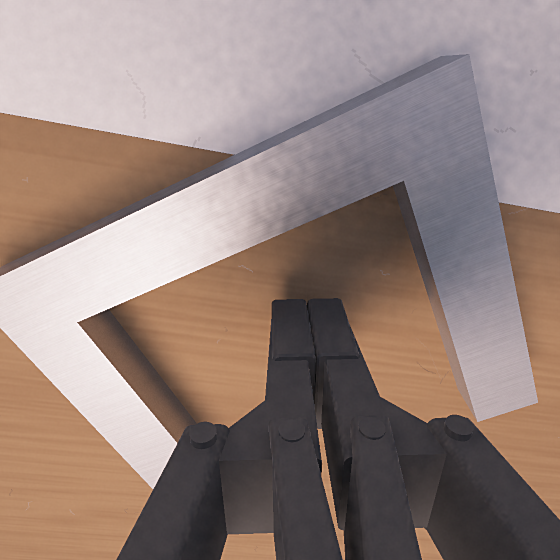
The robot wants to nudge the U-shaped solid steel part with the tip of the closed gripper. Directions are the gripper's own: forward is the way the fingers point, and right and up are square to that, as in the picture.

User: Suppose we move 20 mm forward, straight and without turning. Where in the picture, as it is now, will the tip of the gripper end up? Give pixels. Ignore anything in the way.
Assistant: [300, 298]

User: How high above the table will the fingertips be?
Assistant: -13 mm

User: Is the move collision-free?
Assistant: No

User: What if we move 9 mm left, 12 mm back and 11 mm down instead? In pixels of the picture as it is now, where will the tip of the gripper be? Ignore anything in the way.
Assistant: [275, 393]

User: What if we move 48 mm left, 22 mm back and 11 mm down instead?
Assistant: [123, 422]
